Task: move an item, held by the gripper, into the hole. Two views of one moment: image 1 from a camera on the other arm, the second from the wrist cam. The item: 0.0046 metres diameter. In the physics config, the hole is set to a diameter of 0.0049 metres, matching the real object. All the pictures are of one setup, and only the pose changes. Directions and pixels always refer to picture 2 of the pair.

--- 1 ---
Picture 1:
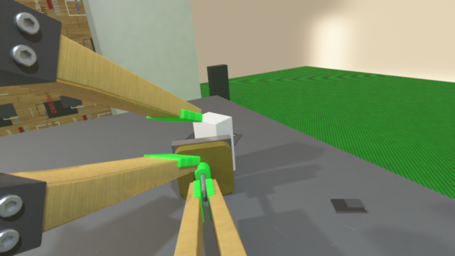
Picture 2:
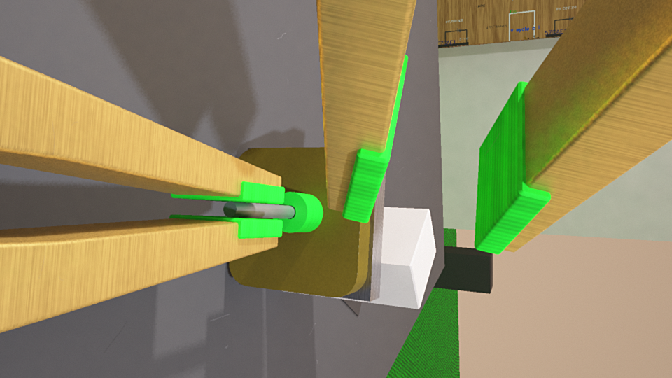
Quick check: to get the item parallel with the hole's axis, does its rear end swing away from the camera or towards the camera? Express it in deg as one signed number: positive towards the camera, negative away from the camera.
0

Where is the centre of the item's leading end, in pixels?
[289, 212]

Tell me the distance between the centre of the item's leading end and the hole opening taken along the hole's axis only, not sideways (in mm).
0.2 mm

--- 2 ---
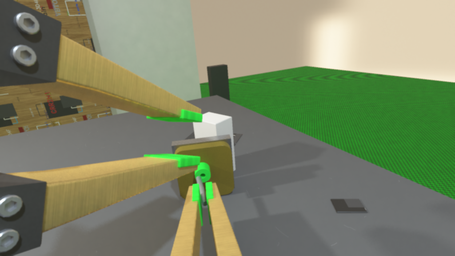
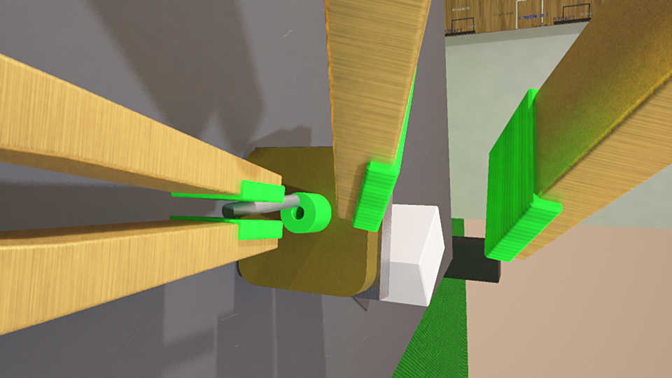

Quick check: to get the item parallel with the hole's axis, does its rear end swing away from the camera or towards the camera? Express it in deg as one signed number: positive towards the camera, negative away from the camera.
+4

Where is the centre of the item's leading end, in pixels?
[294, 200]

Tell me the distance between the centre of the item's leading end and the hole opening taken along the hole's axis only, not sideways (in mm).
1.9 mm

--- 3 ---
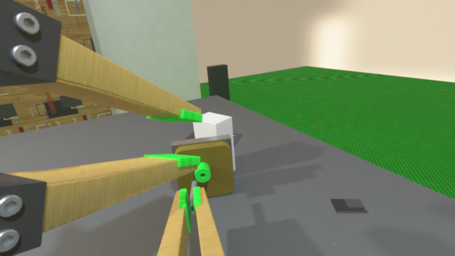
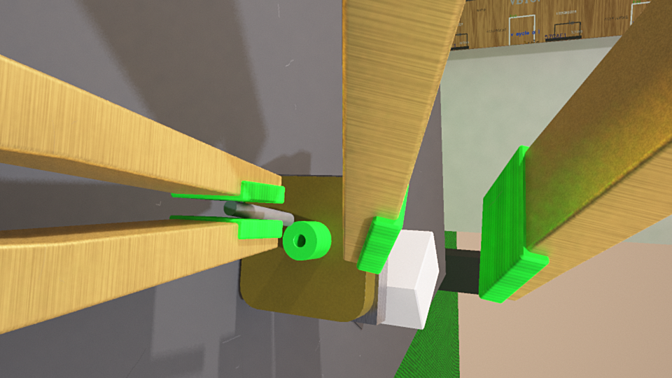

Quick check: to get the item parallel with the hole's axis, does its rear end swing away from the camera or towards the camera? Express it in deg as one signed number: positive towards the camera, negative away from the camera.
0

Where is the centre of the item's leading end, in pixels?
[288, 219]

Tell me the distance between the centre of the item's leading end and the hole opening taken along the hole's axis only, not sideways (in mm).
9.0 mm

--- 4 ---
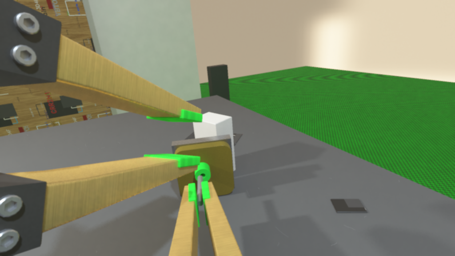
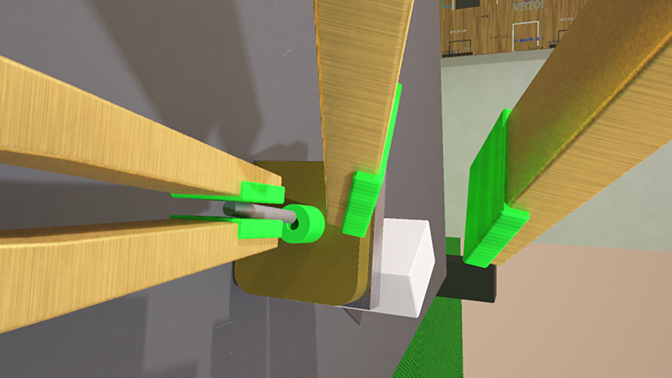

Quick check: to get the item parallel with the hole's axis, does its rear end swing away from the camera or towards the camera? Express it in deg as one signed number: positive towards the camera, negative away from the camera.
+1

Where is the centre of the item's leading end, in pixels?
[290, 217]

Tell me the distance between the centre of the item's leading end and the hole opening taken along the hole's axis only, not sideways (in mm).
7.6 mm
